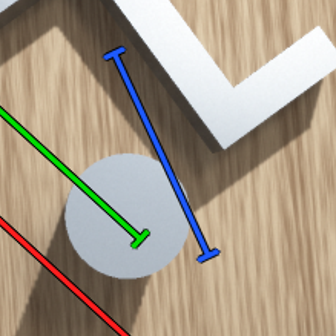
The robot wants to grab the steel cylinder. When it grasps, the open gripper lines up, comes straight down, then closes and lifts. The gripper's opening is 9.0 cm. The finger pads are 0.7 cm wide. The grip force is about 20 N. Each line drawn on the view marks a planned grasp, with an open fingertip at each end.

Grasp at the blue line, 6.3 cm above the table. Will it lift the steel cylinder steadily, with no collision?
No
